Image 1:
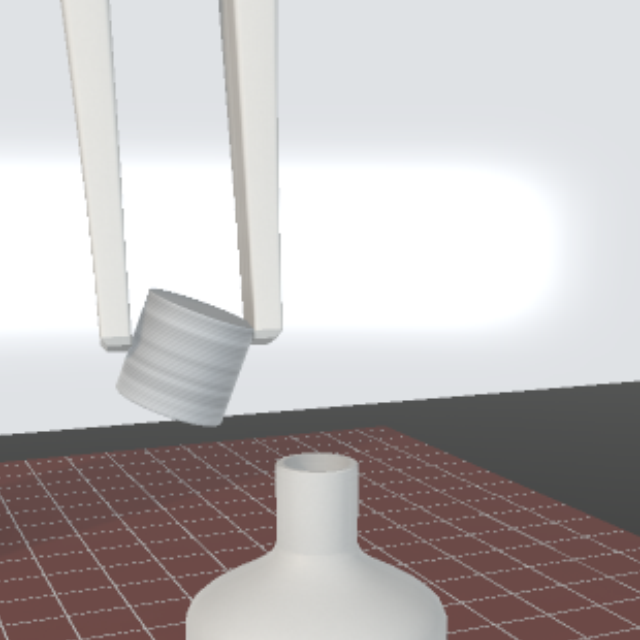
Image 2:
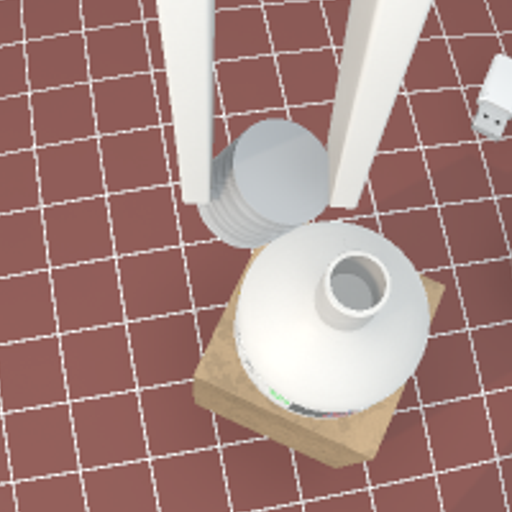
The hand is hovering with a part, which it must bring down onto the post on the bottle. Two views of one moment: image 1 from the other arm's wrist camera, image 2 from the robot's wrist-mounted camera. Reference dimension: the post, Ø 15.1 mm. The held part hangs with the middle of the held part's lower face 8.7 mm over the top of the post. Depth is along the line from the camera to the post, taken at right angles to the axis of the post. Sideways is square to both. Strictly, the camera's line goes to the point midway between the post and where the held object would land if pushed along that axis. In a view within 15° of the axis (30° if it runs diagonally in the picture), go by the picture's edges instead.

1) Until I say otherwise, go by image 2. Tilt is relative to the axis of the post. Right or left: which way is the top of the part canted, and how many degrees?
Right, 19.9 degrees
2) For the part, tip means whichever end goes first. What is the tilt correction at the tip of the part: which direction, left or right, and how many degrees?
Right, 19.9°
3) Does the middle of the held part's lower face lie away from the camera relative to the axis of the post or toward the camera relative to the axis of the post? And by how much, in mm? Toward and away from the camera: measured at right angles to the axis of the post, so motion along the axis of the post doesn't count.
Away, 4 mm
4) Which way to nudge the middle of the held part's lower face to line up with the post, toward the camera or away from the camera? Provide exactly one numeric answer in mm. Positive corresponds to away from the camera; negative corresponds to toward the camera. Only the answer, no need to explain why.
-4
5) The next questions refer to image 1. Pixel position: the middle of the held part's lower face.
(168, 405)
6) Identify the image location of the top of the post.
(317, 462)
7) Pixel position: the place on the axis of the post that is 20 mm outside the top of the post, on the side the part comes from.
(317, 353)
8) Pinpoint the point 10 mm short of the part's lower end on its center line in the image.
(186, 356)
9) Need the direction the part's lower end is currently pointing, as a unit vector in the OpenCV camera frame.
[-0.35, 0.92, 0.16]
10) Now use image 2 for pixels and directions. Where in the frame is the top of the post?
(358, 282)
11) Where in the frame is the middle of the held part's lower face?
(243, 199)
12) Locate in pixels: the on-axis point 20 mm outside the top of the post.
(378, 255)
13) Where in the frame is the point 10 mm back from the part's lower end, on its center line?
(263, 185)
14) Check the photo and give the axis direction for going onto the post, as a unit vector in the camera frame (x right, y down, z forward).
[-0.07, 0.20, 0.98]
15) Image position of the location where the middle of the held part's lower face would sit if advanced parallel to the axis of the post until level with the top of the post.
(240, 214)
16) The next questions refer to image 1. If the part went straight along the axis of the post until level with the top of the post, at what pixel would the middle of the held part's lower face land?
(169, 450)
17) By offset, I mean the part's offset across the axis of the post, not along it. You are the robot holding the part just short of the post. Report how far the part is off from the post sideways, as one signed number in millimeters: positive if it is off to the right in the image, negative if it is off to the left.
-27 mm
